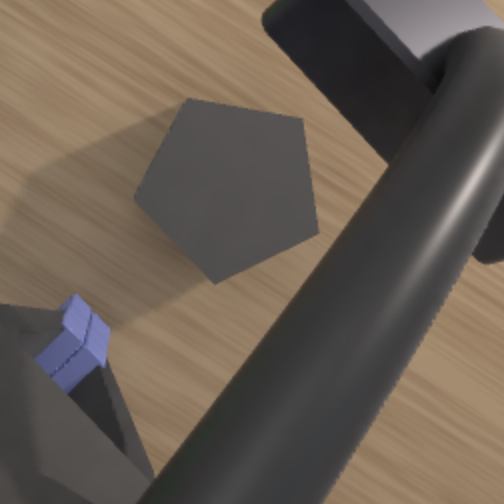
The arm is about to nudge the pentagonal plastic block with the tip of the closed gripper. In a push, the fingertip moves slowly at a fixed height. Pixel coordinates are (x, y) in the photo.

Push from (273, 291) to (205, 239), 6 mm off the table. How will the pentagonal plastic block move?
It slides, and turns clockwise by about 20° (seen from above).
